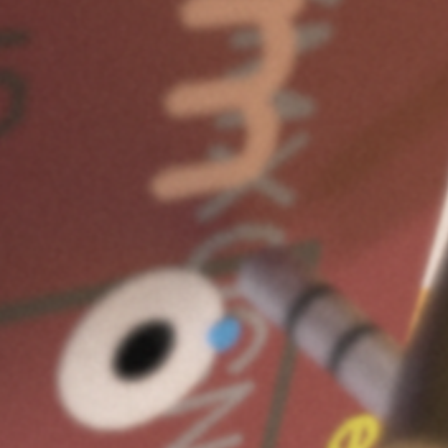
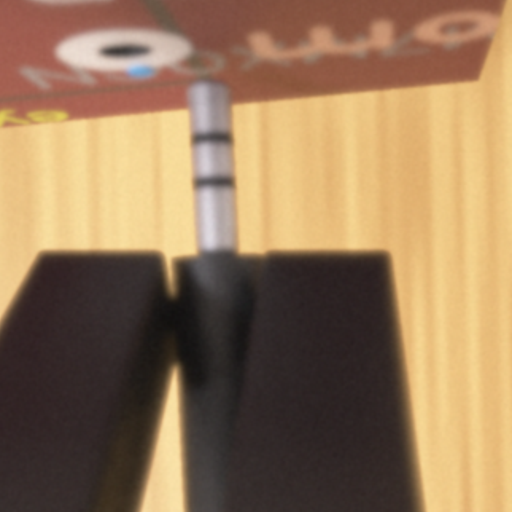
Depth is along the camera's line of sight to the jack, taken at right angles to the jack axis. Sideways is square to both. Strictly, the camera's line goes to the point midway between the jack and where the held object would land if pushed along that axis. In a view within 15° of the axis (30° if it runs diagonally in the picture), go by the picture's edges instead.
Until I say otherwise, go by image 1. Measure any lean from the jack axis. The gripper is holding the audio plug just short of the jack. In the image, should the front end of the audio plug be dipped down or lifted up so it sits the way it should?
down
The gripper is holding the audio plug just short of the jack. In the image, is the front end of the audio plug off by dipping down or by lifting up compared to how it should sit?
up
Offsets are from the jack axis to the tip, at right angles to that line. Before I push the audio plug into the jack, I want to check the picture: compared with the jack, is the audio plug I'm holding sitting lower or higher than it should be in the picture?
higher
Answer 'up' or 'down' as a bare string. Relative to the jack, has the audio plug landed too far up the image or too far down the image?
up
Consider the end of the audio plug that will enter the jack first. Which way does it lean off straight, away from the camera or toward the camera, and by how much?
Toward the camera, 2°
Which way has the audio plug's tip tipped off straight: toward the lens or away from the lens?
Toward the lens, by 2°.
